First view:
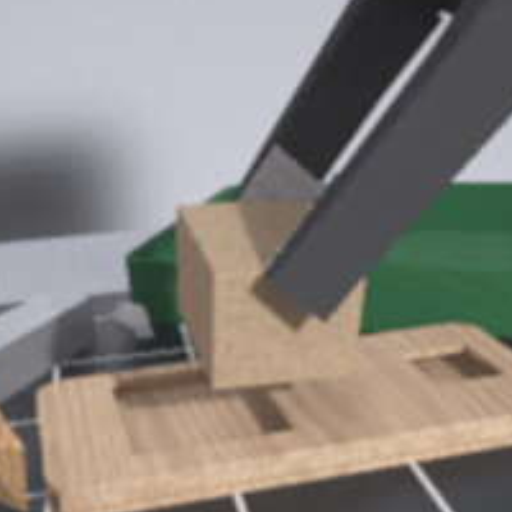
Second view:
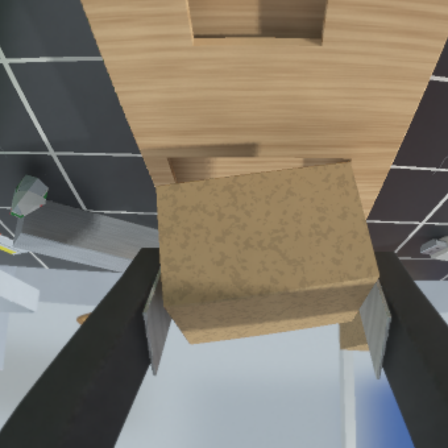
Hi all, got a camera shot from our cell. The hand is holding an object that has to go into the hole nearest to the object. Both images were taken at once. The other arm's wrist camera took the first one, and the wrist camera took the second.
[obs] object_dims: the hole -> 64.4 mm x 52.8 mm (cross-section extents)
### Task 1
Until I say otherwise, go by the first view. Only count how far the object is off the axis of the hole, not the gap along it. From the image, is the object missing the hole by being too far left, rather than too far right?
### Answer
No
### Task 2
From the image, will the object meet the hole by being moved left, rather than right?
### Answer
Yes
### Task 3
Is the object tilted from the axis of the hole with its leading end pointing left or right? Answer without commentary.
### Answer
Left
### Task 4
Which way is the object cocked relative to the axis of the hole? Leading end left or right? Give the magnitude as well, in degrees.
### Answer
5.0° left
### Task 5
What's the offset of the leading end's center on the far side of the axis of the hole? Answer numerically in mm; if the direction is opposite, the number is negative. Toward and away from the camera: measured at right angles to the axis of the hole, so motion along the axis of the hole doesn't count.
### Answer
+5.8
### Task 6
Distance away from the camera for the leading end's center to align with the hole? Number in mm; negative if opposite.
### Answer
-5.8
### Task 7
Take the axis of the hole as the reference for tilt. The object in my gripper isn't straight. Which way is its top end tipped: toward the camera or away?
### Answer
Toward the camera.
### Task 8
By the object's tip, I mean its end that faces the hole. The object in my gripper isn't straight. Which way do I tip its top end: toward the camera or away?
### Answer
Away from the camera.
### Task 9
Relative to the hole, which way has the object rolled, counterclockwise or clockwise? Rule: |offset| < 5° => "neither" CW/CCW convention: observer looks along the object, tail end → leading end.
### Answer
neither
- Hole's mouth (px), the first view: (195,404)
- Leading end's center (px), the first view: (260,341)
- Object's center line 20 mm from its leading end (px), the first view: (263,285)
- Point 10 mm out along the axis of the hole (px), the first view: (192,376)
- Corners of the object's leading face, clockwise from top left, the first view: (180,310), (299,301), (350,376), (214,389)
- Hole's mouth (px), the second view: (259,191)
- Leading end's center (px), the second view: (255,208)
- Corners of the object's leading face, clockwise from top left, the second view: (158,185), (347,161), (331,226), (181,246)
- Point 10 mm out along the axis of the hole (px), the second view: (259,214)
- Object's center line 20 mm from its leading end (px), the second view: (264,264)
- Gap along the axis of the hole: 18.4 mm
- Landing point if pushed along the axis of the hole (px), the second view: (256,159)
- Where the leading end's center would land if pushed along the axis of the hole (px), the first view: (263,392)
